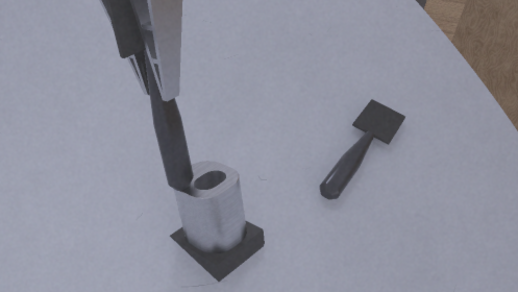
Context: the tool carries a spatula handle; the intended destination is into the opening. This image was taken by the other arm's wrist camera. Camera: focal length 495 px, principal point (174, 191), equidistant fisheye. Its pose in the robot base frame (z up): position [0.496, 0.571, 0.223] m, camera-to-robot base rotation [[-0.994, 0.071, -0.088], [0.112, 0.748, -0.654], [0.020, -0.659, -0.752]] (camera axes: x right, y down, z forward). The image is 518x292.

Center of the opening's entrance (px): (210, 179)
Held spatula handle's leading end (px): (182, 186)
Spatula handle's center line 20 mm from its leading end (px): (174, 152)
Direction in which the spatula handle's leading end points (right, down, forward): [0.19, 0.81, 0.55]
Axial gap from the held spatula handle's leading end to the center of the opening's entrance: 0 mm
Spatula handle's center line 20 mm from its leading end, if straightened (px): (174, 152)
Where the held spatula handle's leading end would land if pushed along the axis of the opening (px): (182, 186)
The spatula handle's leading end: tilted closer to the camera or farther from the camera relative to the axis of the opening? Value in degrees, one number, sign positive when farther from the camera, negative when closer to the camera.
0.0
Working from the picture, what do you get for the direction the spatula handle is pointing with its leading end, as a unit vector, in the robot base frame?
[-0.18, 0.26, -0.95]
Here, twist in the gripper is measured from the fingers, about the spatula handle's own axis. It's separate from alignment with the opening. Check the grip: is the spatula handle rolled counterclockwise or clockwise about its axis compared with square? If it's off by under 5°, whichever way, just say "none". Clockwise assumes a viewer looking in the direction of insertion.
none
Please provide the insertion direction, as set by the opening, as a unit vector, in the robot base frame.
[-0.18, 0.26, -0.95]
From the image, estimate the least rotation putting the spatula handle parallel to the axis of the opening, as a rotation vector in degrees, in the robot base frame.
[0, 0, 0]
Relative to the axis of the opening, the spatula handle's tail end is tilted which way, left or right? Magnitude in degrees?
0.0°
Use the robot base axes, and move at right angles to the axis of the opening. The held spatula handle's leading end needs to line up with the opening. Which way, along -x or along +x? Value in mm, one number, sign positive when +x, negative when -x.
-14
